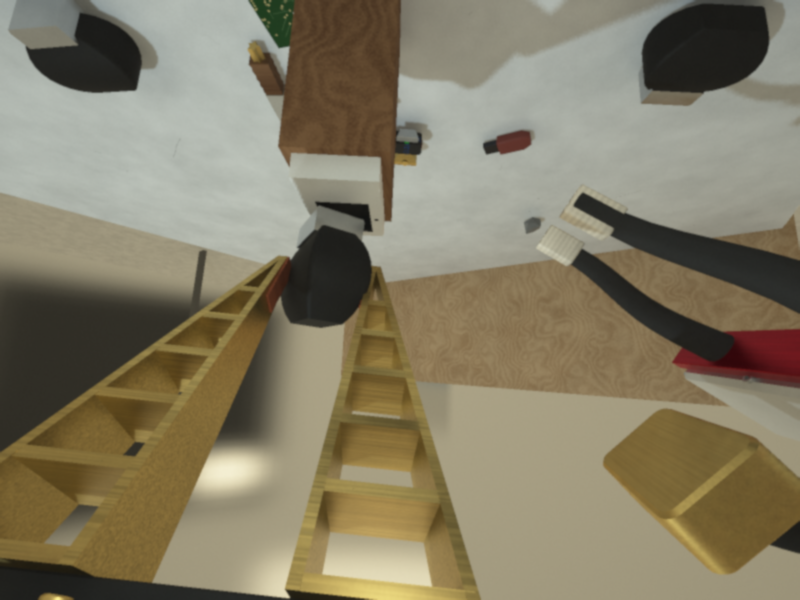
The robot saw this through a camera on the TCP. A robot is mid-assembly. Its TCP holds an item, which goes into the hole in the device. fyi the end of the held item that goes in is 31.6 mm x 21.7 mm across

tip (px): (330, 223)
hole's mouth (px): (346, 218)
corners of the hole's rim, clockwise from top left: (317, 202), (366, 204), (370, 231), (330, 229)
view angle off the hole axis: 67°
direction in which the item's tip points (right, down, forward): [0.11, -0.98, 0.19]
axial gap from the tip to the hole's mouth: 5.3 mm
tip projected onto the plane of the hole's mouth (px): (331, 213)
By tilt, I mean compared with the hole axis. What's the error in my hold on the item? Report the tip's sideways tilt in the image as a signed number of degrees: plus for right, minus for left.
4°
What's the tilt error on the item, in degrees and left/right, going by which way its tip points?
4° right
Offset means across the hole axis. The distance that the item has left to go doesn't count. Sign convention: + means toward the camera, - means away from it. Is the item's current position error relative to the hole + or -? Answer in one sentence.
The error is +.
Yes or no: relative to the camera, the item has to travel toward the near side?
No
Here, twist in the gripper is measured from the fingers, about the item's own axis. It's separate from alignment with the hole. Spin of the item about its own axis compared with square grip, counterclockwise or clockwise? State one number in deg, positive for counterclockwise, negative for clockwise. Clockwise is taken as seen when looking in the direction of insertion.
-29
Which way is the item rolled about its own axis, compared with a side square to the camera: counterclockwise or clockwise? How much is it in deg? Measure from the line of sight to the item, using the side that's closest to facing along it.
15° clockwise
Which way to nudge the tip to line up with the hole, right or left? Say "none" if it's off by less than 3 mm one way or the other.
right
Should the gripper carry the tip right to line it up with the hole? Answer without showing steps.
yes
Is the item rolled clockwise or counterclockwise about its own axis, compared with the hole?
clockwise
